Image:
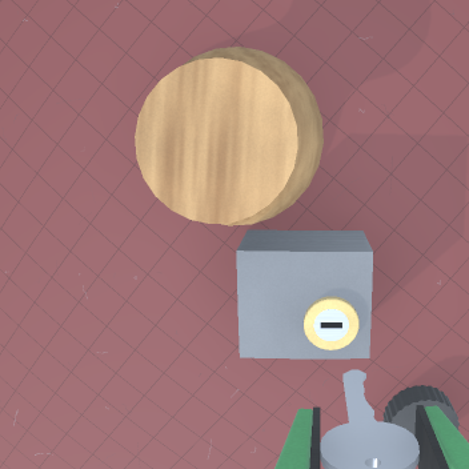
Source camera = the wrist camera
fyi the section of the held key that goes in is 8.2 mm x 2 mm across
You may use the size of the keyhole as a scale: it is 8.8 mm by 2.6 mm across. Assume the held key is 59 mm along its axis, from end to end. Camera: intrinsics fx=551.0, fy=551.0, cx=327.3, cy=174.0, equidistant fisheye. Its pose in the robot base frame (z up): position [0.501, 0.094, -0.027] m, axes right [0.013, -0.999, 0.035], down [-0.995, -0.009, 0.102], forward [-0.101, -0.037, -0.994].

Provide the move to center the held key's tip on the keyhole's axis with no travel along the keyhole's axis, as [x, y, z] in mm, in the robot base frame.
[0.0, 5.9, 0.0]
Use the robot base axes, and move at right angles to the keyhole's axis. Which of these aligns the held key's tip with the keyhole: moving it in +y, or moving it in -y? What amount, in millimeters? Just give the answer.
5.9 mm +y
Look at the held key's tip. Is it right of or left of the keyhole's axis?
right
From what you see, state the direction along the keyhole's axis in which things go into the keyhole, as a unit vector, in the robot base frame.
[0.00, 0.00, -1.00]
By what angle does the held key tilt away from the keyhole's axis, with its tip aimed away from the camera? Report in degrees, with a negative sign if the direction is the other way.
0
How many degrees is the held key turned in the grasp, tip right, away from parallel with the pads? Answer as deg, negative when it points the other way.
-2
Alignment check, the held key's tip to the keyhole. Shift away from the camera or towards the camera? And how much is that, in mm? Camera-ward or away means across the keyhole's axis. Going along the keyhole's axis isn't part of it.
0.9 mm towards
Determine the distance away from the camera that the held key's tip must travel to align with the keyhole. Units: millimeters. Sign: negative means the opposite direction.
-0.9
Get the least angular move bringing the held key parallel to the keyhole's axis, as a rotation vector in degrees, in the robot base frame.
[0, 0, 0]
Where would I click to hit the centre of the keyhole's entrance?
[331, 325]
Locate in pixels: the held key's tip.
[354, 372]
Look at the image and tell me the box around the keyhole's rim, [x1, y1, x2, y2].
[320, 322, 342, 328]
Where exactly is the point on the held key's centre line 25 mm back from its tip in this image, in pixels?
[361, 409]
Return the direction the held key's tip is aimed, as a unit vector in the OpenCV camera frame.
[-0.04, -0.10, 0.99]
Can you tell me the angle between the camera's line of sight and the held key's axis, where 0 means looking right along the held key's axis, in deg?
27
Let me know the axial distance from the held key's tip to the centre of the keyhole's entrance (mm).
43.4
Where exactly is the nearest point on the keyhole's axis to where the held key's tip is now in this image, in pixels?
[337, 372]
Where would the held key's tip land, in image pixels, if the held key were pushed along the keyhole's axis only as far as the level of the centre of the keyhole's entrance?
[346, 325]
